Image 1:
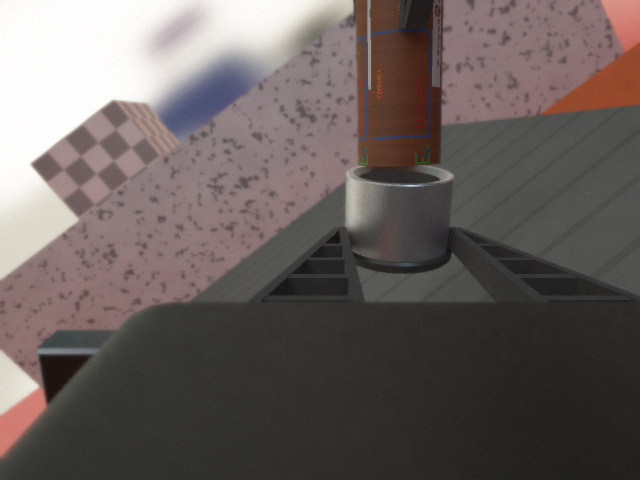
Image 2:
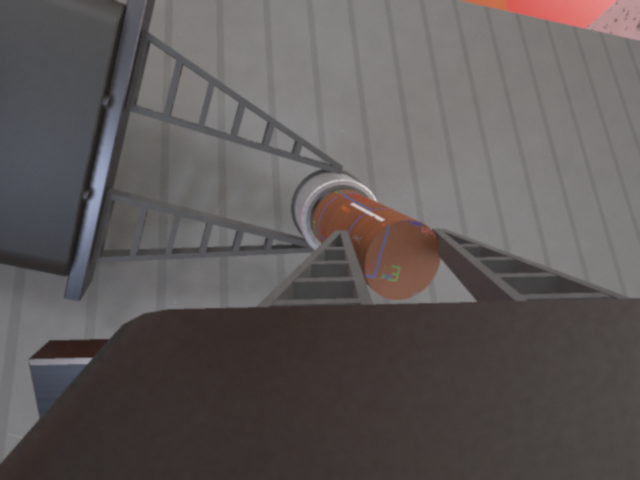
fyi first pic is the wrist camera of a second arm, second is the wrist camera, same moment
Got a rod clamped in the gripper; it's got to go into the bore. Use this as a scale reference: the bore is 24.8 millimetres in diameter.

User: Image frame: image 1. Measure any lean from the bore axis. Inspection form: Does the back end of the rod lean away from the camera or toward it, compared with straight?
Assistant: The back end leans 7.9° away from the camera.

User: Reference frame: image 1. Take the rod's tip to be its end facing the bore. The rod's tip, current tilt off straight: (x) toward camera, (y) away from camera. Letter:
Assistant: x

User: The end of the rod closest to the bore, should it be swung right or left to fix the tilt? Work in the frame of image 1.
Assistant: It should be swung left.

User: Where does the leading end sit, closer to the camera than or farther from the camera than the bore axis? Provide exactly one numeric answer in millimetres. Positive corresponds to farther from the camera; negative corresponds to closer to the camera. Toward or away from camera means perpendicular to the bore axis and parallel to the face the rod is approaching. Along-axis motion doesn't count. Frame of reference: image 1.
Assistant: -0.3
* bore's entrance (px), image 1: x=399, y=172
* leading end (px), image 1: x=398, y=164
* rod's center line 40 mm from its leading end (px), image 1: x=398, y=22
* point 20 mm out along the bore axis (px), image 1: x=403, y=104
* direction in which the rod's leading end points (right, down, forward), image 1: [0.03, 0.98, 0.20]
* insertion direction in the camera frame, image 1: [0.00, 0.94, 0.34]
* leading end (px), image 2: x=342, y=220
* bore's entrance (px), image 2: x=341, y=220
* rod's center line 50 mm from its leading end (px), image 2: x=401, y=259
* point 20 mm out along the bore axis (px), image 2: x=352, y=232
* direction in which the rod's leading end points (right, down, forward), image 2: [-0.30, -0.26, 0.92]
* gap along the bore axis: 2.7 mm
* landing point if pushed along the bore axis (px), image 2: x=341, y=219
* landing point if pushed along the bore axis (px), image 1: x=398, y=173

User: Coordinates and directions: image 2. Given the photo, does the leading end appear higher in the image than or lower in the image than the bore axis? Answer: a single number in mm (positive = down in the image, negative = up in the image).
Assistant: -0.5

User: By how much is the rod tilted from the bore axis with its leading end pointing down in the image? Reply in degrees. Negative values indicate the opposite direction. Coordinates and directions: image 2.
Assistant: -0.6
